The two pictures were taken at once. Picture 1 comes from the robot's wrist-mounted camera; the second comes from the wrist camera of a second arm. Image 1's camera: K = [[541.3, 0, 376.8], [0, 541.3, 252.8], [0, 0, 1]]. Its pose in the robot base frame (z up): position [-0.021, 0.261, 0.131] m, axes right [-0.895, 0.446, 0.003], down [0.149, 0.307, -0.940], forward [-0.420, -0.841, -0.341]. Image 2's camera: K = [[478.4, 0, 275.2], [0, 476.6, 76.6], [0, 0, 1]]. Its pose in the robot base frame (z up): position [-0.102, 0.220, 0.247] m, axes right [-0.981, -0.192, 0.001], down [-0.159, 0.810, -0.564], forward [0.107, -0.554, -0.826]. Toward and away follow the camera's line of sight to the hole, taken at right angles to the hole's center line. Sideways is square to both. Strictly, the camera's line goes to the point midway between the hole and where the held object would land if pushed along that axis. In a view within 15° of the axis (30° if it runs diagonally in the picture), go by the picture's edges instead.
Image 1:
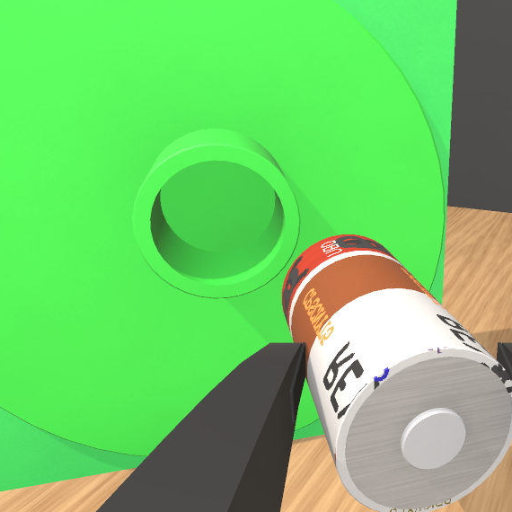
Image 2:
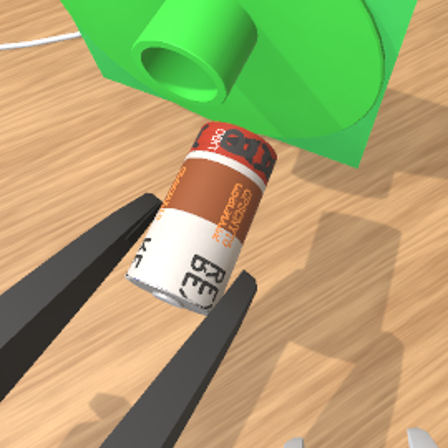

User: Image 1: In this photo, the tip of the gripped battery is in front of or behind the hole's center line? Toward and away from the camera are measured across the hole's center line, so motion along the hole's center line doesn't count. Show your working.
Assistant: Image 1: tip at (343, 292), hole at (220, 225)
Image 2: tip at (239, 144), hole at (178, 75)
Let g be the gap along the axis, d the offset away from image 1's camera, and s the offset to the right in image 1
s ≈ 24.9 mm
In image 1 it looks 18.4 mm out along the axis: 0.28 g + 0.91 d - 0.29 s = 18.4
In image 2 it looks 11.1 mm out along the axis: 0.9 g + 0.34 d - 0.28 s = 11.1
Solving: g = 10.7 mm, d = 24.9 mm
So: Behind
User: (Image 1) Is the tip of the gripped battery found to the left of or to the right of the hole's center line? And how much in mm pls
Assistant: 24.9 mm right
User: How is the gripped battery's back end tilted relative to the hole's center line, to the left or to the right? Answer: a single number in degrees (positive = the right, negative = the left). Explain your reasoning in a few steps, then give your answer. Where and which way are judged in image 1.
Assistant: Tip at (343, 292)
50 mm back along its center line: (409, 399)
If it were straight, that would be at (401, 400)
The difference has a component of 7.8 px to the right
At about 5.4 px/mm, that's 7.8 / 5.4 = 1.4 mm
Its back end leans asin(1.4 / 50) = 2° that way, so its tip points to the left
So: 2
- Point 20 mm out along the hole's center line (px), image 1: (220, 250)
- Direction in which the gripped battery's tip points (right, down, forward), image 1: [-0.30, -0.33, 0.90]
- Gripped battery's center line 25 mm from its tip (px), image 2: (213, 200)
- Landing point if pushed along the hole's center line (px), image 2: (249, 122)
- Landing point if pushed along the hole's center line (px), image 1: (335, 277)
